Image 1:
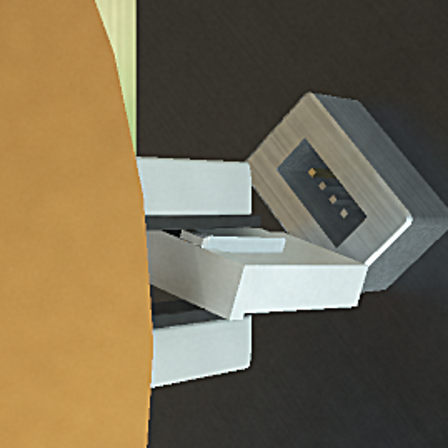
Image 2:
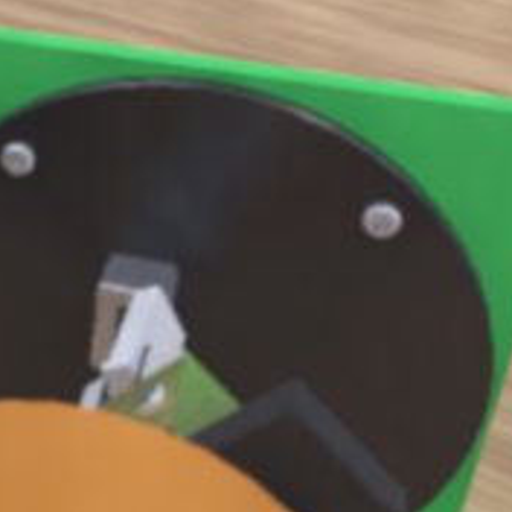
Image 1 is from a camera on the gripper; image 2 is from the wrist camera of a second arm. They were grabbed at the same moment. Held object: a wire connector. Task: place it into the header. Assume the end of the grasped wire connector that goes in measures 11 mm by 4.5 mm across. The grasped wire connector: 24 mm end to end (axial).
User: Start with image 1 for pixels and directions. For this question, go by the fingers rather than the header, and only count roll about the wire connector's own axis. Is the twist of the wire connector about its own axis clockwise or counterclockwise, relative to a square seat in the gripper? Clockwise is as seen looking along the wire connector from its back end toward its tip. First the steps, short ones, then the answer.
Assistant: Across its tip, its midline runs from (315, 288) to (326, 248)
Square in the fingers, that would run from (320, 289) to (321, 247)
So it's rolled about 17° clockwise
So: Clockwise

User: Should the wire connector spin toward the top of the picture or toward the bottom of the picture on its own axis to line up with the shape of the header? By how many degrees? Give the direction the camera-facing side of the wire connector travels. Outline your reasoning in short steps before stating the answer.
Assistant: Across its tip, its midline runs from (315, 288) to (326, 248)
Matched to the header, that would run from (307, 282) to (334, 254)
So it's rolled about 31° toward the top of the picture
So: 31 degrees down

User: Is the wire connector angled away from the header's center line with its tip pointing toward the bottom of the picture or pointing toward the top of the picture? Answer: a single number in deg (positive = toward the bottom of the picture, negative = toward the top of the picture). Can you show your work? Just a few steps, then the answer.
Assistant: Tip at (320, 268)
20 mm back along its center line: (209, 269)
If it were straight, that would be at (208, 275)
The difference has a component of 6.7 px toward the top of the picture
At about 10.84 px/mm, that's 6.7 / 10.84 = 0.6 mm
Its back end leans asin(0.6 / 20) = 2° that way, so its tip points toward the bottom of the picture
So: +2
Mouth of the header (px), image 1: (320, 192)
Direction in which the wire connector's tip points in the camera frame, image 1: [0.58, 0.04, 0.81]
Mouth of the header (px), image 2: (128, 333)
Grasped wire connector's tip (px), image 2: (160, 312)
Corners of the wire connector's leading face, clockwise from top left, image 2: (136, 290), (158, 284), (184, 334), (162, 339)
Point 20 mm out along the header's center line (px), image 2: (105, 402)
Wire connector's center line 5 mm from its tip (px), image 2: (154, 329)
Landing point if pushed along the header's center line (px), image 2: (160, 311)
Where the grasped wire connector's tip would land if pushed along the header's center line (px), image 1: (321, 268)

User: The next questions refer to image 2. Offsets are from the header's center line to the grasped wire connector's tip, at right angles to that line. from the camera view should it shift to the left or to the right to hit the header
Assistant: to the left

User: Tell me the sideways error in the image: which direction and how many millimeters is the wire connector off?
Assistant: Right, 4.3 mm
